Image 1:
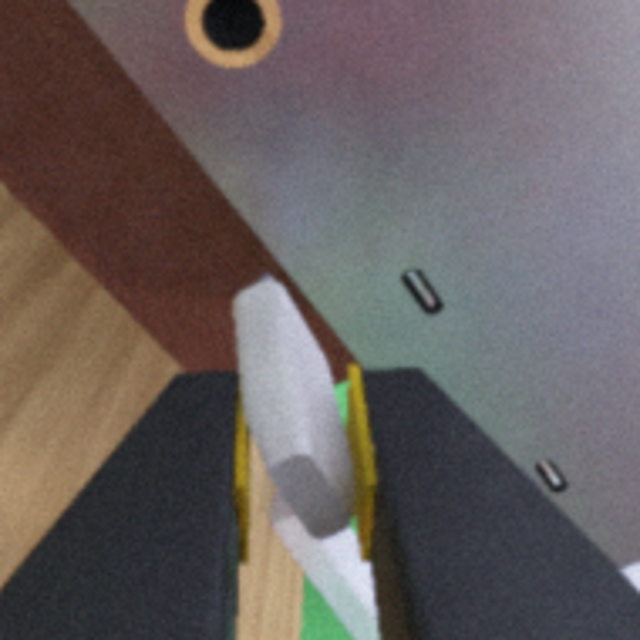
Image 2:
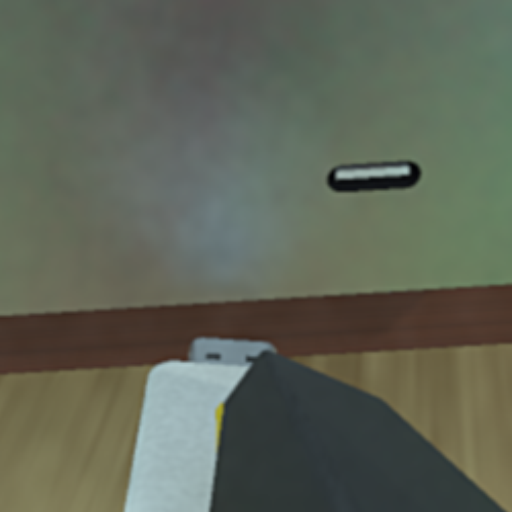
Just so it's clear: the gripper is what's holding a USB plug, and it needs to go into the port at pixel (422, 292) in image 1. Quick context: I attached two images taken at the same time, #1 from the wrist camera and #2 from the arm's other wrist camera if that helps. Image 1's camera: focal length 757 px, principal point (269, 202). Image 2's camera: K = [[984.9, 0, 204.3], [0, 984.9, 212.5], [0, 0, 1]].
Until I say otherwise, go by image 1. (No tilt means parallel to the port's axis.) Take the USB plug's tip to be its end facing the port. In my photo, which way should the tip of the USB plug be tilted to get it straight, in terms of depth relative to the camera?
Toward the camera

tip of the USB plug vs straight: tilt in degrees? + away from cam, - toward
+5°

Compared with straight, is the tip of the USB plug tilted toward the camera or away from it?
The tip is tilted 5° away from the camera.

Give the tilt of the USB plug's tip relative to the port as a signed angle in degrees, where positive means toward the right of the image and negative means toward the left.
-6°

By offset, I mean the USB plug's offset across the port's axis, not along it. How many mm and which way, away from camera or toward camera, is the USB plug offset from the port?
7.4 mm toward the camera.

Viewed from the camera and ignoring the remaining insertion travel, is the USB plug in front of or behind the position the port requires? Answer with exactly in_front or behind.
in_front

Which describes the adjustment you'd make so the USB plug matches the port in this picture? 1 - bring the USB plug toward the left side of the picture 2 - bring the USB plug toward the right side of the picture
2

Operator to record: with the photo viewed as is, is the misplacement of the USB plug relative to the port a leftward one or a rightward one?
Leftward

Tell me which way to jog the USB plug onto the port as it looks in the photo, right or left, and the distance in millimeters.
Right, 18.6 millimeters

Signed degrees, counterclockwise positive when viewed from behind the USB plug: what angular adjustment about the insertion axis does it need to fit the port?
+7

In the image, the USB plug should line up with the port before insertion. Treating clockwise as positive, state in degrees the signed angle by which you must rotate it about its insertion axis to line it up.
-7°

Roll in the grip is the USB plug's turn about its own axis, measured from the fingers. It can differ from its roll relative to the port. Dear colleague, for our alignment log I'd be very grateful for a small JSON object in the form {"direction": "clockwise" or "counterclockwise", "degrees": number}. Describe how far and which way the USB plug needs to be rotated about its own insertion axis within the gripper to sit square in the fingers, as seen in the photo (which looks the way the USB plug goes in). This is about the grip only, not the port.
{"direction": "clockwise", "degrees": 26}

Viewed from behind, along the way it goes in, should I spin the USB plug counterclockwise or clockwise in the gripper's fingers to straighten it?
clockwise

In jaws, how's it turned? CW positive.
-26°
